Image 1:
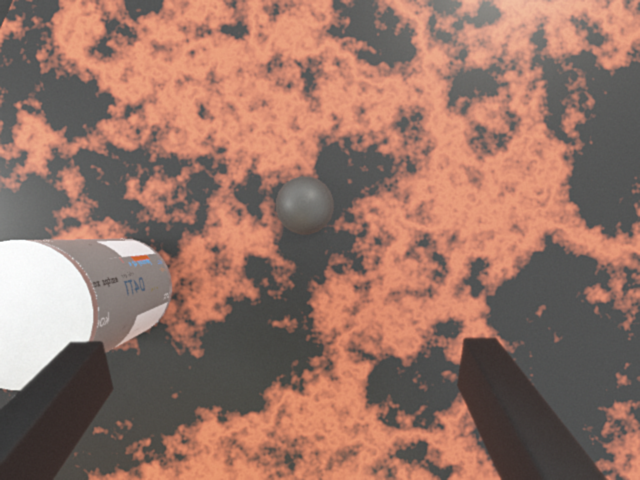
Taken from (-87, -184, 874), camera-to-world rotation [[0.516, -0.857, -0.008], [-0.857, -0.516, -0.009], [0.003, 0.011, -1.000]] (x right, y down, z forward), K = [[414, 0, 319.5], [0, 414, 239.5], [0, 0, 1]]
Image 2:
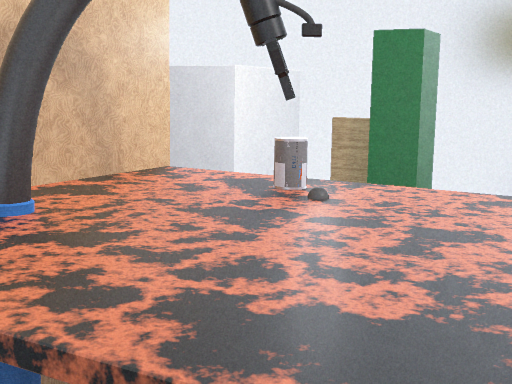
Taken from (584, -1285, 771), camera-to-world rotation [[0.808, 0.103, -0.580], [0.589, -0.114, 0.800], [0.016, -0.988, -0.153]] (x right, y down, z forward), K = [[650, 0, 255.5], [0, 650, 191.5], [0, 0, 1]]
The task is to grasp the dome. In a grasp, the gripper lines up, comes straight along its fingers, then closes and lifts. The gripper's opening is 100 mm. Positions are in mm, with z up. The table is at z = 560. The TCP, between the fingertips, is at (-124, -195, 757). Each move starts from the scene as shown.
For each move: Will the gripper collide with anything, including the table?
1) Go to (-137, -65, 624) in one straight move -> Yes
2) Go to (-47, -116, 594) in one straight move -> No
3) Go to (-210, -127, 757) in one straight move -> No
